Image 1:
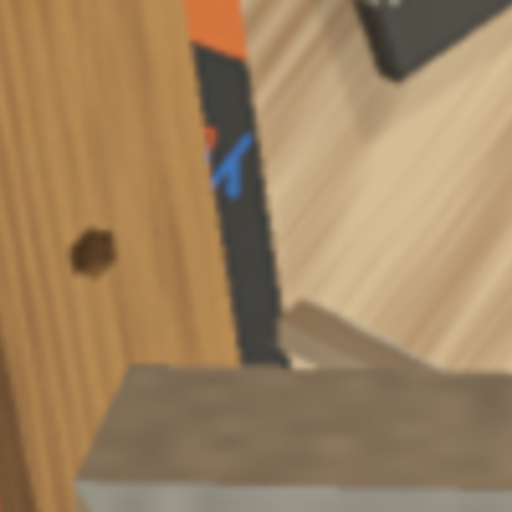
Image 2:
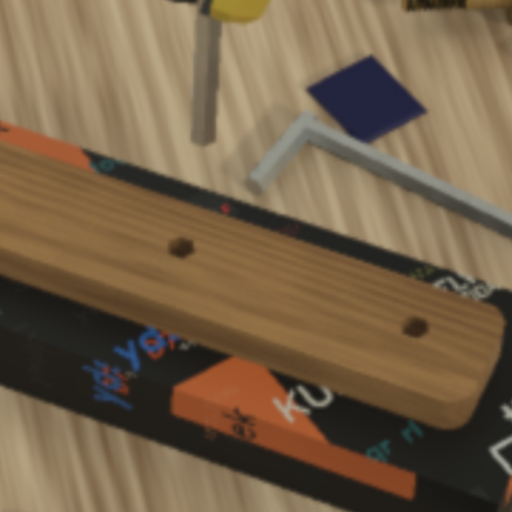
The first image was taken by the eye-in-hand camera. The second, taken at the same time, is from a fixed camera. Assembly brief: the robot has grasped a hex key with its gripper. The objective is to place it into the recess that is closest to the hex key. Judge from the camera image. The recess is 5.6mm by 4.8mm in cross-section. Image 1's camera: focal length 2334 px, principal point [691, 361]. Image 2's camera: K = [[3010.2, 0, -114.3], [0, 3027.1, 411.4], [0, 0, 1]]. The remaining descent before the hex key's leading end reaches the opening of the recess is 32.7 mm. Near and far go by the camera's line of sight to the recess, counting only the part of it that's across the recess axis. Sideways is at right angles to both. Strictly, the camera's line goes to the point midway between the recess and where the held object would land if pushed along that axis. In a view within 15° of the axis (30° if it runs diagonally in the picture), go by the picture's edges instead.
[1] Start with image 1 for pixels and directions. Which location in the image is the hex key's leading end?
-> [298, 325]

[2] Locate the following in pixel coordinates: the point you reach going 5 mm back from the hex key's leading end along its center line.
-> [334, 344]

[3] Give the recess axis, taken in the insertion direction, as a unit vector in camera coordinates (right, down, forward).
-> [-0.71, -0.32, 0.63]

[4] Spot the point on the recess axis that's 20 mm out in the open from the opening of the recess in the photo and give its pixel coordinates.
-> [216, 319]

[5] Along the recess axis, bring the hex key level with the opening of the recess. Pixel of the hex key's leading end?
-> [86, 217]

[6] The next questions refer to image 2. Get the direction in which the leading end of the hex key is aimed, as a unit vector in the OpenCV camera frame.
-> [0.05, 0.60, 0.80]

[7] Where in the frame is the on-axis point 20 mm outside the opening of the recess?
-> [182, 177]

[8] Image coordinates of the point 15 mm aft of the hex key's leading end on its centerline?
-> [205, 80]

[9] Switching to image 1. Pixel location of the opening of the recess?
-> [92, 254]

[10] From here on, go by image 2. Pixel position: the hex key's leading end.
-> [202, 137]

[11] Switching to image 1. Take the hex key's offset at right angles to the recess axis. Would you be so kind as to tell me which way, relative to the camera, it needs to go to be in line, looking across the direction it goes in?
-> Away from the camera

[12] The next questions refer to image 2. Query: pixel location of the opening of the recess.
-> [181, 247]

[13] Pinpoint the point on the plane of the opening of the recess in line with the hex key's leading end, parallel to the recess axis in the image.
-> [199, 254]

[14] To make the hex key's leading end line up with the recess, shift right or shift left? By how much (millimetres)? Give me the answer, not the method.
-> 3.5 mm left

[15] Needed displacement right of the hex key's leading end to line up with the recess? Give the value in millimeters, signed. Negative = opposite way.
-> -3.5

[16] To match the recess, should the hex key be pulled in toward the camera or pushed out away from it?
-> Pushed out
